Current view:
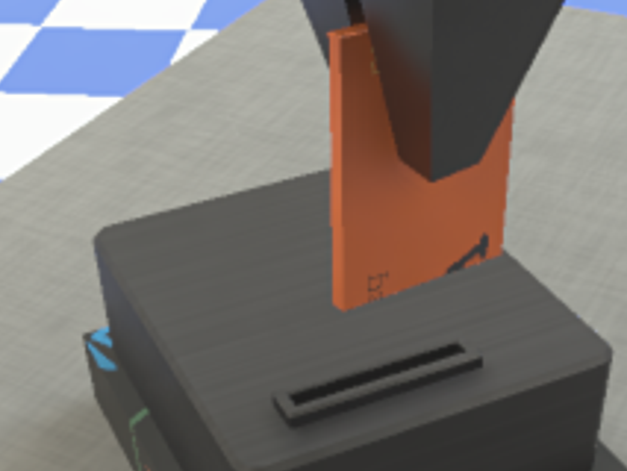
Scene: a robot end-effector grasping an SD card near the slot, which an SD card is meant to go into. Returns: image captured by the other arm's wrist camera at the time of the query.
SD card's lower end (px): x=419, y=279
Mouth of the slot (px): x=379, y=371
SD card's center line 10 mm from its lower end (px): x=422, y=204
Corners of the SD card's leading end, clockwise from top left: x=333, y=305, x=490, y=249, x=501, y=255, x=343, y=312
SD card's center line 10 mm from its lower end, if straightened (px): x=422, y=207
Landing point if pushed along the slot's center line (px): x=417, y=357
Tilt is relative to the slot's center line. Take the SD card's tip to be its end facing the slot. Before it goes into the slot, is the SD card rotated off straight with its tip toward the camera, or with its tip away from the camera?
It's rotated with its tip toward the camera.
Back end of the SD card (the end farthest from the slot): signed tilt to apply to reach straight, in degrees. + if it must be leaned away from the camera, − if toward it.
-4°
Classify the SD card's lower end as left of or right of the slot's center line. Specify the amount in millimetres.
Right, 5 mm
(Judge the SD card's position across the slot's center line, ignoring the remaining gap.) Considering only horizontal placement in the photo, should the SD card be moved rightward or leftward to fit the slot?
It should be moved leftward.
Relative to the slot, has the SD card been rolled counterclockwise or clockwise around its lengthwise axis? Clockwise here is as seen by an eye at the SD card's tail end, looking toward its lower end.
Counterclockwise
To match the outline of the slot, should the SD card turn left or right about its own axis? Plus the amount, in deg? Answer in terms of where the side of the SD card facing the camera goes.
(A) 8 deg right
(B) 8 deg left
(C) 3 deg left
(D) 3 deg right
B
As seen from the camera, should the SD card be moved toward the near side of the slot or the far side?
near
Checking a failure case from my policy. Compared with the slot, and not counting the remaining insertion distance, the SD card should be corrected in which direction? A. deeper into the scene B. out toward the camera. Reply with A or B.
B
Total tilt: 4 deg
